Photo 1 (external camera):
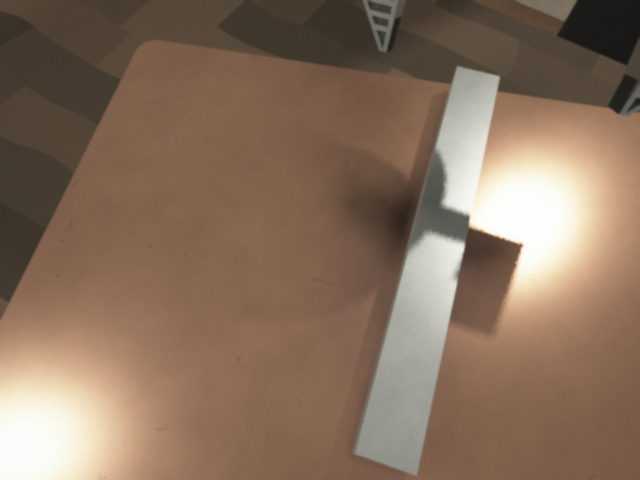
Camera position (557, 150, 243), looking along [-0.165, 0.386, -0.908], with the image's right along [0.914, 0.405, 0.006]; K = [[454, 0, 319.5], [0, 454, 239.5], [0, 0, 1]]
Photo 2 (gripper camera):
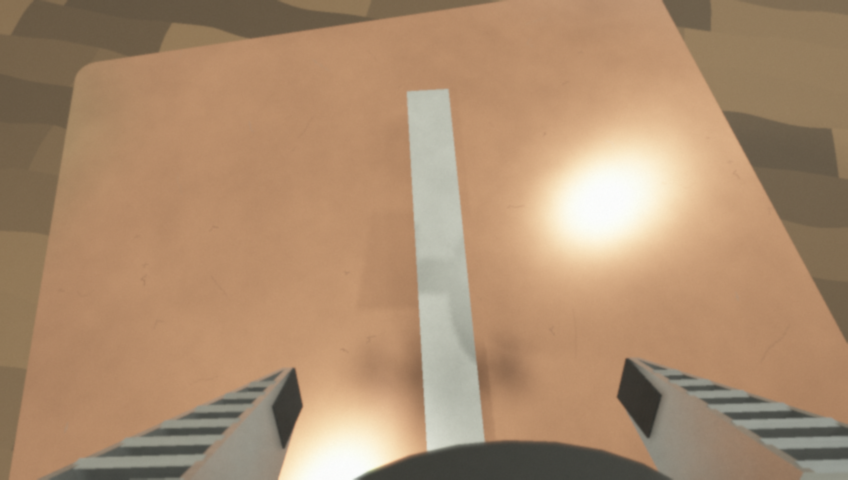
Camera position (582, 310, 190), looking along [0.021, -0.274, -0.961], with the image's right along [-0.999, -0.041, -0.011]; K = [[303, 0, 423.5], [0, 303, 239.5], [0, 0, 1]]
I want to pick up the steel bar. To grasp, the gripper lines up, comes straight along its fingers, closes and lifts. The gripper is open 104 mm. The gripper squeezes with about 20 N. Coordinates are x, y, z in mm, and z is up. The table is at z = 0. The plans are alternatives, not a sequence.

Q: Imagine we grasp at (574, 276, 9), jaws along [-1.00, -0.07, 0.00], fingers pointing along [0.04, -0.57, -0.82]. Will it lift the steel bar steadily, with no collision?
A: Yes

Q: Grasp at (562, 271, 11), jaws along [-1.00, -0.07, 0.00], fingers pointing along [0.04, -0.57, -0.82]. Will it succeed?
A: Yes.

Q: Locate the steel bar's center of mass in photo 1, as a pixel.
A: (436, 237)

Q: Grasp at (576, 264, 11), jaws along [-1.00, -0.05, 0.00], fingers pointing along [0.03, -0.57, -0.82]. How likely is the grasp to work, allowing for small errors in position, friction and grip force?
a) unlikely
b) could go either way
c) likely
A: c

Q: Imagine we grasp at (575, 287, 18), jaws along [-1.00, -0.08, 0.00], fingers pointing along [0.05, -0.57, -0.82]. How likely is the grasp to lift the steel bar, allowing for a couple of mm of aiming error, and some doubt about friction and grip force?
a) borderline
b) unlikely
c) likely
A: a

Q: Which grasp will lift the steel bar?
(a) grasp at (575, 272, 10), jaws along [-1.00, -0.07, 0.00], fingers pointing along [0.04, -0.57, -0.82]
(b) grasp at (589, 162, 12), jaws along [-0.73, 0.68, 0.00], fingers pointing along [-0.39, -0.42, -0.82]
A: (a)

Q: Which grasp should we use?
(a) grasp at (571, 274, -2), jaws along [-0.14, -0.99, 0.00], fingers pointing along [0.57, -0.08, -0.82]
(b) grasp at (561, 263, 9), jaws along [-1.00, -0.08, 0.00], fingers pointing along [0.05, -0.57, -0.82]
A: (b)

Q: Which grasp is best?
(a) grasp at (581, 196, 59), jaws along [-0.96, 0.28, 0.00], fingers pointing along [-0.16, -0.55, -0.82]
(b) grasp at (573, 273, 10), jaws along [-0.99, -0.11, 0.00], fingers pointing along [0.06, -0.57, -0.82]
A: (b)
